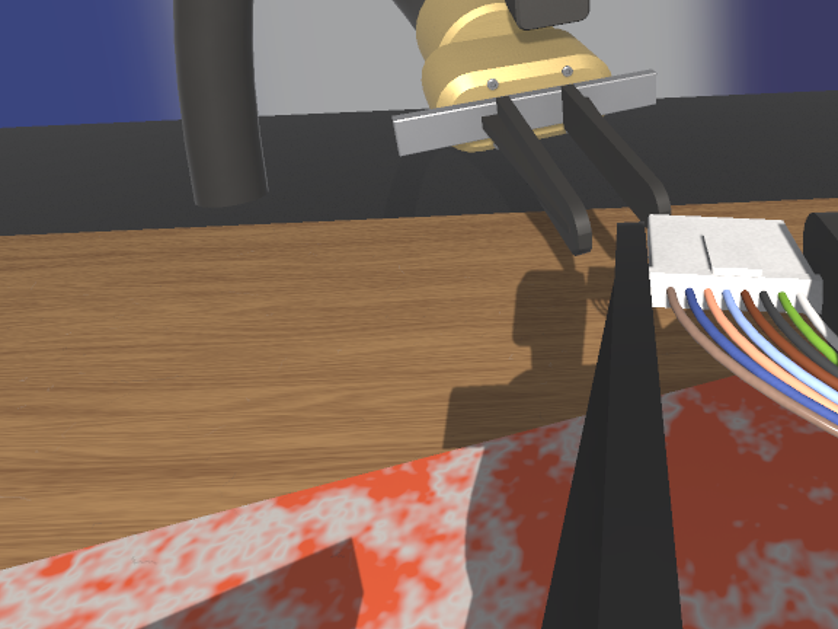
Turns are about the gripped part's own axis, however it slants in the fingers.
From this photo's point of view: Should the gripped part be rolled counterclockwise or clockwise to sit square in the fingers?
counterclockwise

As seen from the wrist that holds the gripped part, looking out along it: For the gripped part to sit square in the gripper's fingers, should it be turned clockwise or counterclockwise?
counterclockwise

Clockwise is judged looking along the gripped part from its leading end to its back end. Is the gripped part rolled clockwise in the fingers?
no

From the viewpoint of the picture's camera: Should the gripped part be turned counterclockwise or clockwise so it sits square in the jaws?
counterclockwise
